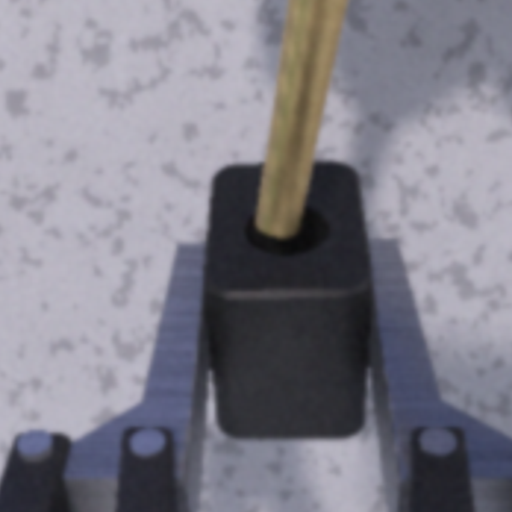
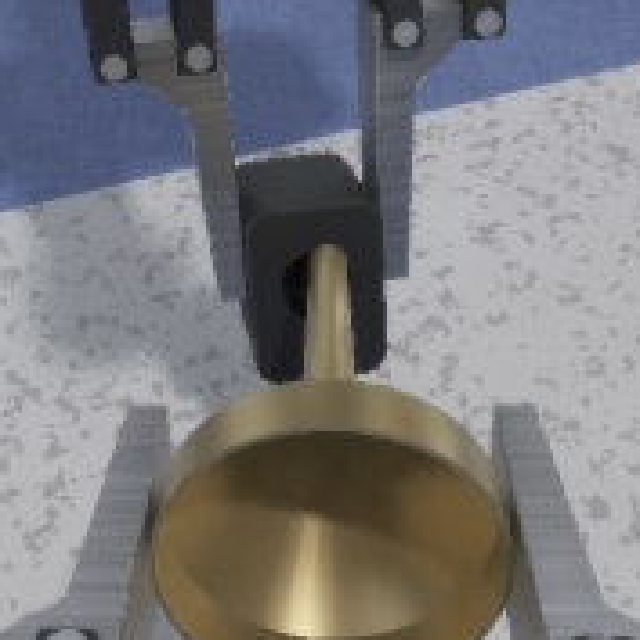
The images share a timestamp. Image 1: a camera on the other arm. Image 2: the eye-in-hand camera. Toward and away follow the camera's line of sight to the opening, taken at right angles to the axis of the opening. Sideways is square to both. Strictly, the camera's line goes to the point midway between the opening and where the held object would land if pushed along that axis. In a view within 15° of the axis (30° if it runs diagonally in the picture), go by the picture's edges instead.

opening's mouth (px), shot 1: (286, 228)
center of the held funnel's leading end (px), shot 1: (277, 225)
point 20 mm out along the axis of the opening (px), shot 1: (284, 127)
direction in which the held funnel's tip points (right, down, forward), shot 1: [-0.11, 0.85, 0.51]
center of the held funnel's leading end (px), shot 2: (328, 261)
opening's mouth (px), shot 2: (317, 285)
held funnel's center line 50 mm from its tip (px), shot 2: (328, 413)
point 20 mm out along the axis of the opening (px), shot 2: (335, 326)
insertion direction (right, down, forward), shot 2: [-0.10, -0.44, 0.89]
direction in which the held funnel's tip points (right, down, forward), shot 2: [0.07, -0.55, 0.83]
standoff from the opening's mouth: 6.4 mm
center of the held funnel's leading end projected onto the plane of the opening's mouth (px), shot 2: (322, 249)
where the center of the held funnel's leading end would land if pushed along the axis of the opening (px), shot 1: (278, 256)

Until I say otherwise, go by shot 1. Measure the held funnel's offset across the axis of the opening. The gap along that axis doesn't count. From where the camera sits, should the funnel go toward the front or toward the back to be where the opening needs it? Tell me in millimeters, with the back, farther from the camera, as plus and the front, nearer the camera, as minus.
+7.3 mm

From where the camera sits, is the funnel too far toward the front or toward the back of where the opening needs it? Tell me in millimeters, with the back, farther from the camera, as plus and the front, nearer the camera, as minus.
-7.3 mm

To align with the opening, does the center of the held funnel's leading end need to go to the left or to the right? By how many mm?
right, 1.5 mm

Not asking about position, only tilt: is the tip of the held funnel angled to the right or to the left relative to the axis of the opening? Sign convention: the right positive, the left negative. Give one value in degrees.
-10

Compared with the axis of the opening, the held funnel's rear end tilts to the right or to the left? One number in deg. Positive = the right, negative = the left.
10

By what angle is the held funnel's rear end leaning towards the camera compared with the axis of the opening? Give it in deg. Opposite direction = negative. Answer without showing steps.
-6
